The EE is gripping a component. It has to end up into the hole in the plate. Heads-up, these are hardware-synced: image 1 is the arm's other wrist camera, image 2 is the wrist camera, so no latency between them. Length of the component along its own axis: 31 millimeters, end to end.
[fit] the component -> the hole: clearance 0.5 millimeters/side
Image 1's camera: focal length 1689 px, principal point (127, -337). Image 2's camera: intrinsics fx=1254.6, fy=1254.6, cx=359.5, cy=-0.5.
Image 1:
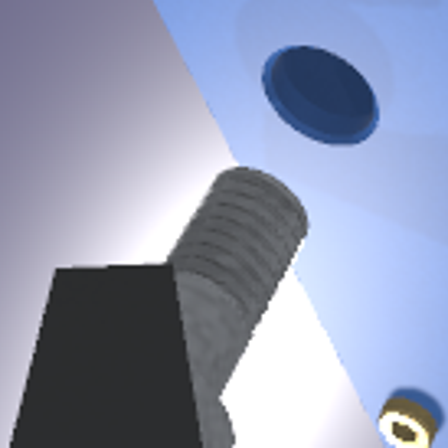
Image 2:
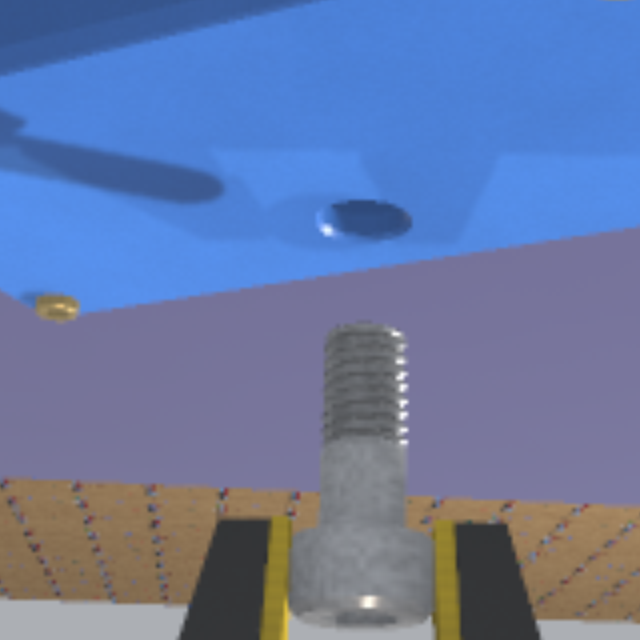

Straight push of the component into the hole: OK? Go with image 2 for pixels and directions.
Yes. It's lined up and straight, so slide it straight in.
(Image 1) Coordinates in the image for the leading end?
(261, 206)
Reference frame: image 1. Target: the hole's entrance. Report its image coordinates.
(319, 96)
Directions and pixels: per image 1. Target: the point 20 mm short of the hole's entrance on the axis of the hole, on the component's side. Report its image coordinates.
(236, 240)
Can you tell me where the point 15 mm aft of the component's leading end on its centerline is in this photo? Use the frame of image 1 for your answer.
(190, 329)
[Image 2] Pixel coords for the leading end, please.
(365, 336)
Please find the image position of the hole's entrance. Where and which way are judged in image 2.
(363, 221)
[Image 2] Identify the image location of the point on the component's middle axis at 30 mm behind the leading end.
(361, 611)
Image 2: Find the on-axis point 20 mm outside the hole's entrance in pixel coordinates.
(361, 377)
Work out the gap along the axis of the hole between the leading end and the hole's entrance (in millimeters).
15.1 mm
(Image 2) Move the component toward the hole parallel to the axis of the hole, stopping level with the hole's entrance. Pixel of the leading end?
(367, 221)
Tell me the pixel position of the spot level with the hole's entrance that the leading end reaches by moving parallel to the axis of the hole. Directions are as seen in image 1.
(322, 100)
